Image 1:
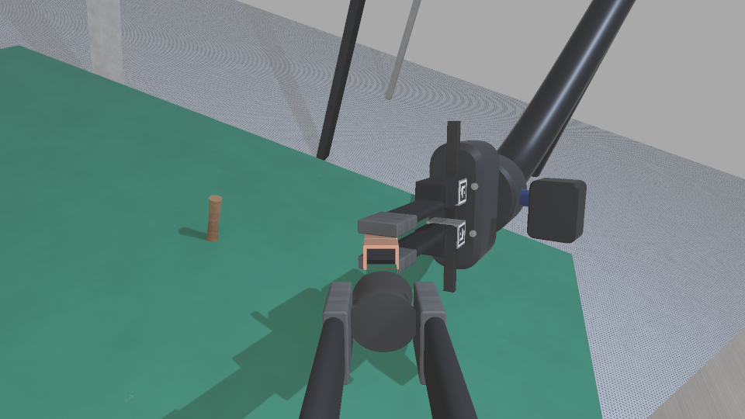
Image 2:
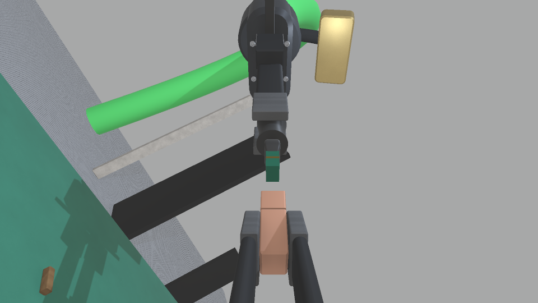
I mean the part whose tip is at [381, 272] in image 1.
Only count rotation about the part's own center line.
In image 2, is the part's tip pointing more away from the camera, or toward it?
Toward
